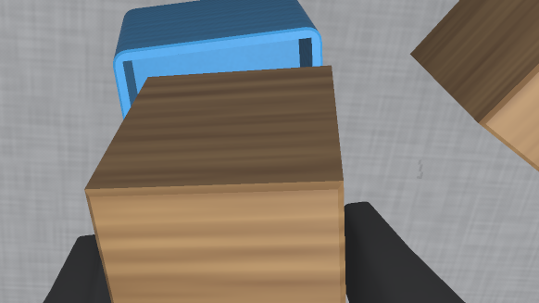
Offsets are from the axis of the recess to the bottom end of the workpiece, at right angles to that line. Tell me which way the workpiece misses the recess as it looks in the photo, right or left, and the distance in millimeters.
Right, 2.8 millimeters

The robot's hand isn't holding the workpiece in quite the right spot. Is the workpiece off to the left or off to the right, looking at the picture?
It's off to the right.

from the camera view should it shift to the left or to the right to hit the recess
to the left

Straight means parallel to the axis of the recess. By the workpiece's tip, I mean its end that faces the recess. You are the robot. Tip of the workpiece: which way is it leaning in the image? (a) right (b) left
a
